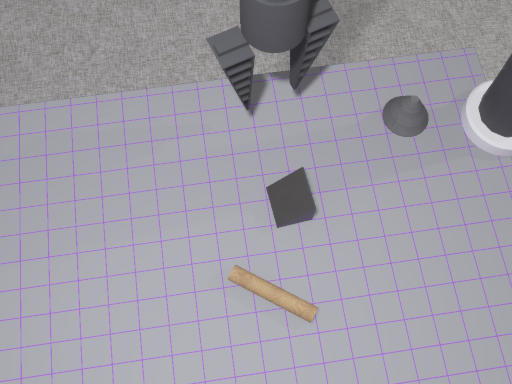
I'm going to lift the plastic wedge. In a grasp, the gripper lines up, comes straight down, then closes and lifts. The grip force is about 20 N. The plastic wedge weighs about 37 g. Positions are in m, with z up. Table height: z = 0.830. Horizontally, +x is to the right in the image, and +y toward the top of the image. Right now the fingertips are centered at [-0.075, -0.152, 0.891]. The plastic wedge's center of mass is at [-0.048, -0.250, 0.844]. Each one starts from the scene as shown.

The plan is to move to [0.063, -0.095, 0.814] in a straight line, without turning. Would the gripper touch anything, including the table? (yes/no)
yes

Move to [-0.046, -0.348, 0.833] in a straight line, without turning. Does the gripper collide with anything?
Yes.
